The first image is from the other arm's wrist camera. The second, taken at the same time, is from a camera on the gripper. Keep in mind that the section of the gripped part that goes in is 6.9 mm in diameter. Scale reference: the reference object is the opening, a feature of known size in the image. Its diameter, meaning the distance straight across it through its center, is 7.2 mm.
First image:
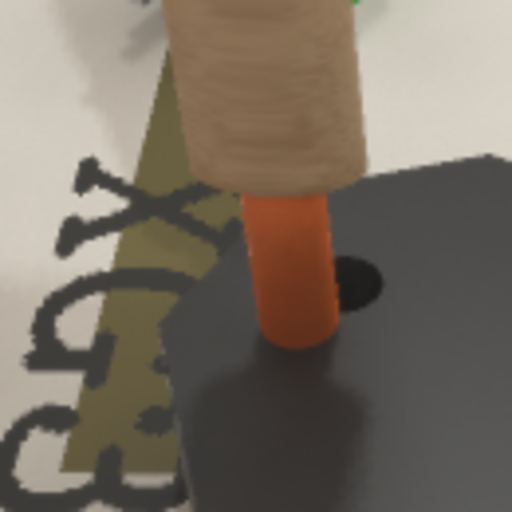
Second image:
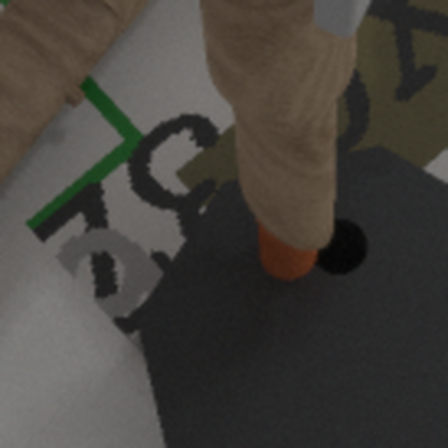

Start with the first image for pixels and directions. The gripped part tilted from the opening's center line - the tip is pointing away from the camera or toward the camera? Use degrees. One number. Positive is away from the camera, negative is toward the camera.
-5
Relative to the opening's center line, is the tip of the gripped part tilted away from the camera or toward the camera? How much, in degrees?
Toward, 5°
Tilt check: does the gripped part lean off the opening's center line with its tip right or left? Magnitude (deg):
Right, 2°
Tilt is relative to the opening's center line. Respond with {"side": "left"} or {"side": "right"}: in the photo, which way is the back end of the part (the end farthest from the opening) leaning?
{"side": "left"}
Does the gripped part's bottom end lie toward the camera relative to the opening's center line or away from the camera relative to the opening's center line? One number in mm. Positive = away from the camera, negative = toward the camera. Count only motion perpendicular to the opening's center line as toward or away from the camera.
-4.9
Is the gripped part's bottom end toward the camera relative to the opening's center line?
Yes
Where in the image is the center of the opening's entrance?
(342, 284)
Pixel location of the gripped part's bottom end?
(300, 322)
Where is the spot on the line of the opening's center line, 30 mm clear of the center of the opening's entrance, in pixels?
(324, 6)
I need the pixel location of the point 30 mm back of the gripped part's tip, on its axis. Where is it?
(260, 25)
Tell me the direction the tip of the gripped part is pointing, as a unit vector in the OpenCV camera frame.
[0.04, 0.78, 0.62]
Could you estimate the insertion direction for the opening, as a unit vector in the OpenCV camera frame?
[0.00, 0.73, 0.68]
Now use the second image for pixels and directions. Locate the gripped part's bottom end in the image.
(288, 254)
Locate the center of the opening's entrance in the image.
(338, 246)
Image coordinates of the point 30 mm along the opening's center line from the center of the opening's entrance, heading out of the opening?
(334, 161)
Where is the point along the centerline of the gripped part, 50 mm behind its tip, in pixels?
(281, 59)
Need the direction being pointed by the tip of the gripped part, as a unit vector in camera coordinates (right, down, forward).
[0.00, 0.25, 0.97]
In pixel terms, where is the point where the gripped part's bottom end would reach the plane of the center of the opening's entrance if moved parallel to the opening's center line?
(288, 255)
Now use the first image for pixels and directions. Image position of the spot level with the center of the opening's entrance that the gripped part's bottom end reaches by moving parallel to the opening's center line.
(300, 326)
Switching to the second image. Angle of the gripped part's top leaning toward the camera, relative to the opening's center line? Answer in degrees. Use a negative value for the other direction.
-5
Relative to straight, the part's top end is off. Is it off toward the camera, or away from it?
away
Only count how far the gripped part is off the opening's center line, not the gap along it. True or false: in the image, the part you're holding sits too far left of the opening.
True
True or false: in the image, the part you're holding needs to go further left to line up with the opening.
False
